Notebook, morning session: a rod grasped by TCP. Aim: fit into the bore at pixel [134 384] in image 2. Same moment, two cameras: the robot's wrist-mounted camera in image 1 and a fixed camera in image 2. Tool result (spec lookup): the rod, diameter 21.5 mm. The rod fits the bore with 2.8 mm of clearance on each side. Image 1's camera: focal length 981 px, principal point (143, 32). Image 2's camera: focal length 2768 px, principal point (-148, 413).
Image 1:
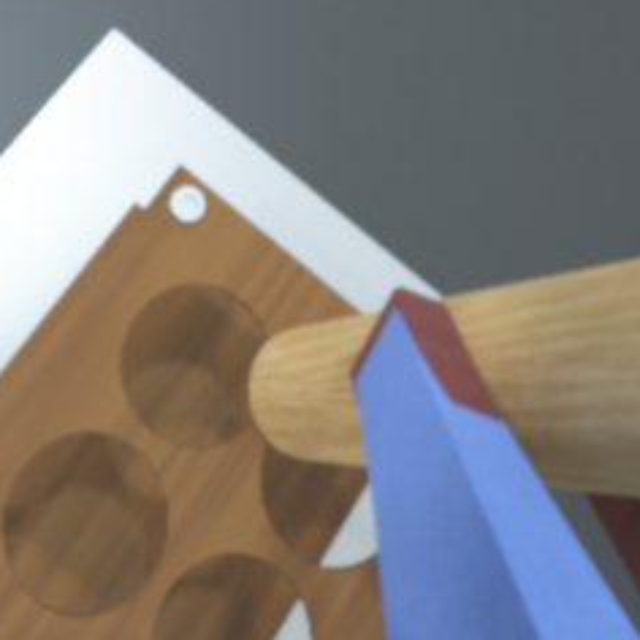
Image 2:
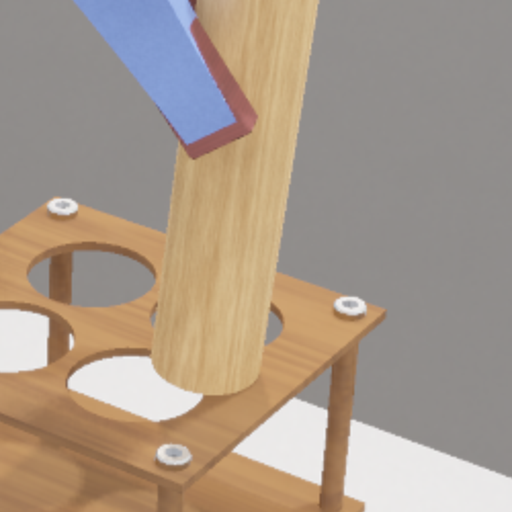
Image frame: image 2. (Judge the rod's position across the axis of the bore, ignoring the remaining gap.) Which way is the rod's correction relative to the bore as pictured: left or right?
Left
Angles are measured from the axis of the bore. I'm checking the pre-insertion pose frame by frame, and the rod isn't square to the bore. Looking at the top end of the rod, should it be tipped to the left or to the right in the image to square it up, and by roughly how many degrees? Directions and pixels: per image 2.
To the left, about 4°
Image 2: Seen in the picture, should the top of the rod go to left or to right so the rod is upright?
left
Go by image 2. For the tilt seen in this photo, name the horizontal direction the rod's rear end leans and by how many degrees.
Right, 4°
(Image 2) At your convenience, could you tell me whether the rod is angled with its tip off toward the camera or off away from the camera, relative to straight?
Away
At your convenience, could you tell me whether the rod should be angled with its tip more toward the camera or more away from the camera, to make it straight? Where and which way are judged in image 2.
Toward
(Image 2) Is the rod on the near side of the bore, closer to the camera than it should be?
No
